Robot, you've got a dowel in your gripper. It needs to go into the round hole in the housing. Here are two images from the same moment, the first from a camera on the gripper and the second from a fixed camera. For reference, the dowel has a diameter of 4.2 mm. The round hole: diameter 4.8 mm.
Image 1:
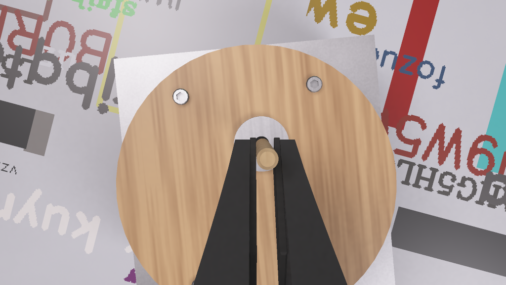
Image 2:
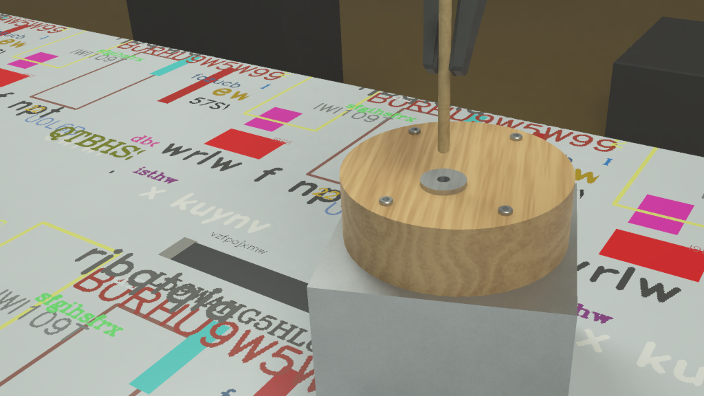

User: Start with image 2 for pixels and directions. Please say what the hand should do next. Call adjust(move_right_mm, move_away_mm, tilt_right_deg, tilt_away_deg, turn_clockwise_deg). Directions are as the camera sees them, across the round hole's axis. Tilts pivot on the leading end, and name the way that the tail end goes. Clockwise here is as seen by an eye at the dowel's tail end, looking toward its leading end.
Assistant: adjust(0.1, 0.0, 0, 0, 0)
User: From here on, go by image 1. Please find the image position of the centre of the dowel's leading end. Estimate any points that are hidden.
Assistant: (262, 145)
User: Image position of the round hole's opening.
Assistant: (261, 143)
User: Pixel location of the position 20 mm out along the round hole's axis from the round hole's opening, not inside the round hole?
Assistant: (262, 147)
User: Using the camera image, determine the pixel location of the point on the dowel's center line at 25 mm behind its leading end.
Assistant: (264, 150)
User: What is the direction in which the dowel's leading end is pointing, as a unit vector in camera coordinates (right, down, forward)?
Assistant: [0.00, -0.04, 1.00]
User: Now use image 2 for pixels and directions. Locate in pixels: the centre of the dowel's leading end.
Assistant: (443, 151)
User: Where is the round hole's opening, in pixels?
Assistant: (443, 179)
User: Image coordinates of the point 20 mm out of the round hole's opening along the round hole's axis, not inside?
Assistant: (444, 129)
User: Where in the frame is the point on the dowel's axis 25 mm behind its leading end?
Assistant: (444, 86)
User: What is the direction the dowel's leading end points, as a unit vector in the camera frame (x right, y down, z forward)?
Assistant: [0.04, 0.87, 0.49]
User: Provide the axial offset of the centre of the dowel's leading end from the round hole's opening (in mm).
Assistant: 11.1
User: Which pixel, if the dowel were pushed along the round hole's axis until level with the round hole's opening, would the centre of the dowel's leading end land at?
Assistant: (443, 179)
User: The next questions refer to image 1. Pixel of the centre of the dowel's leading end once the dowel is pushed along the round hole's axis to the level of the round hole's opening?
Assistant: (261, 143)
